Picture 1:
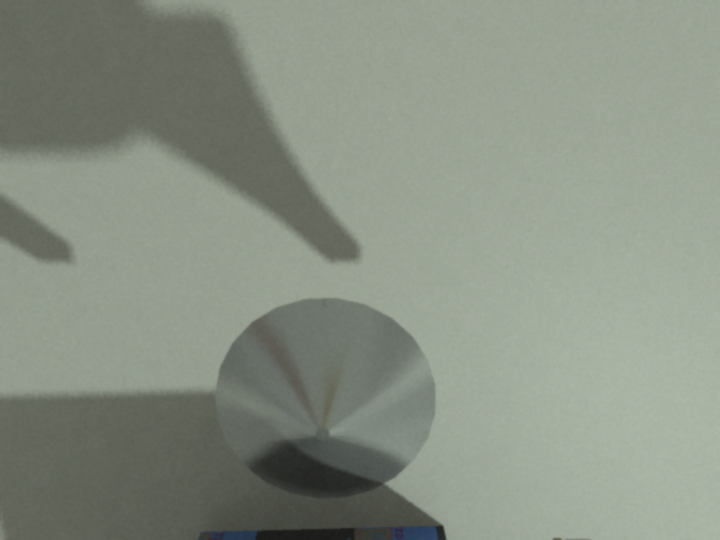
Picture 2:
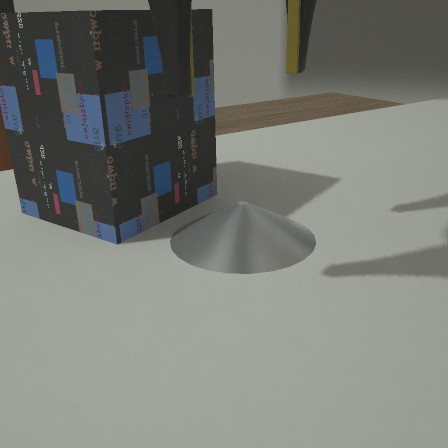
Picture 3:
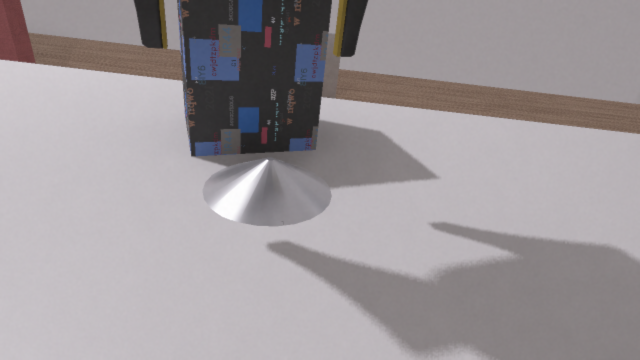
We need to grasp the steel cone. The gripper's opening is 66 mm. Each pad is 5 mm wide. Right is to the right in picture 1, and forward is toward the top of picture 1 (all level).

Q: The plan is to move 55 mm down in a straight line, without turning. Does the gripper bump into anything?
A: No
